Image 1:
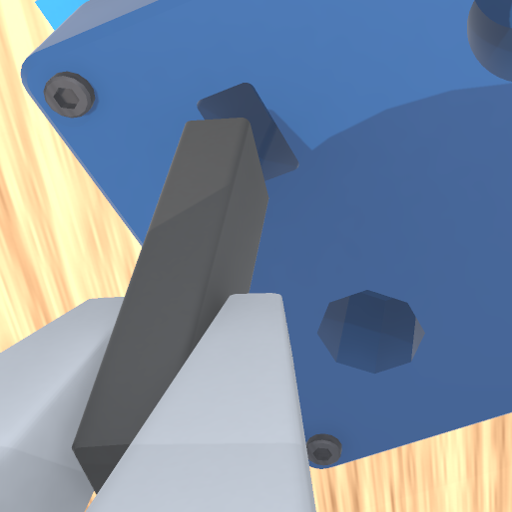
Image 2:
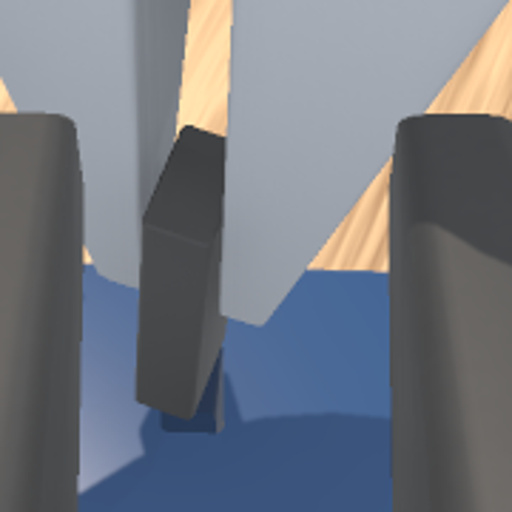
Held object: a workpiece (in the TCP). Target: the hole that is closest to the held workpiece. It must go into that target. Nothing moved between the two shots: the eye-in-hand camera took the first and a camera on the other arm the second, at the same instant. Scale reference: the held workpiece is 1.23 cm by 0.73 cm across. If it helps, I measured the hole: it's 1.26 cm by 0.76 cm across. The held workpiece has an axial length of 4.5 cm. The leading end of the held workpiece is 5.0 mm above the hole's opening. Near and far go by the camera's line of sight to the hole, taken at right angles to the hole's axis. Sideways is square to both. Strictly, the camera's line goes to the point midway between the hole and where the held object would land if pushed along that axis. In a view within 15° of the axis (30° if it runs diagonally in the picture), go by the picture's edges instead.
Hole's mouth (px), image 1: (248, 135)

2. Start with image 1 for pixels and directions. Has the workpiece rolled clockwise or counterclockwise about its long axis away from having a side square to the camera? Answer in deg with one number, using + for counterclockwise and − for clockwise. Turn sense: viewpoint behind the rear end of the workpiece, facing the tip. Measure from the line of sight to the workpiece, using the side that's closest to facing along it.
+24.3
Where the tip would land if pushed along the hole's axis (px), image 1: (238, 141)
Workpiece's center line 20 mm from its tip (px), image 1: (196, 278)

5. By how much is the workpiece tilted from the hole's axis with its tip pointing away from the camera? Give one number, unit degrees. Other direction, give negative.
-5.0

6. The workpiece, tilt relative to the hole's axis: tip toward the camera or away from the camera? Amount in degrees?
5.0° toward
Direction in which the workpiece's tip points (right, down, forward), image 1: [-0.06, -0.65, 0.76]
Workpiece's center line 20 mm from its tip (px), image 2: (186, 293)
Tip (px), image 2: (180, 366)
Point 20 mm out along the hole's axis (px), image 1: (207, 224)

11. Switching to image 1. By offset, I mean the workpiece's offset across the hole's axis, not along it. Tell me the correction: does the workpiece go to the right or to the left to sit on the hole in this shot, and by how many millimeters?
To the right, 0.8 millimeters
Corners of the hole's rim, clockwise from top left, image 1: (193, 102), (249, 80), (301, 167), (248, 187)

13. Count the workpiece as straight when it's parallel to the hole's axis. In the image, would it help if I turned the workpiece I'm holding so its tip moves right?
Yes
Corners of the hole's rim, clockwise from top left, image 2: (161, 341), (223, 342), (224, 433), (160, 431)
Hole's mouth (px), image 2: (192, 386)
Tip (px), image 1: (228, 161)
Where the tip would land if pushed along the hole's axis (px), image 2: (178, 388)

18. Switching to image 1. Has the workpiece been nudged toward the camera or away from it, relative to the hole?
Away from it
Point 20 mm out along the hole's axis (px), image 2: (200, 295)

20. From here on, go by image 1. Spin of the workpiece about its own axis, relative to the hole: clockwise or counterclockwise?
Clockwise

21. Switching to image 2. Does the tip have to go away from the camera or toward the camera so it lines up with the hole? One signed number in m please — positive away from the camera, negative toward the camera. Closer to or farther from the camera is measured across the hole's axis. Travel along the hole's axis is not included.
+0.0004
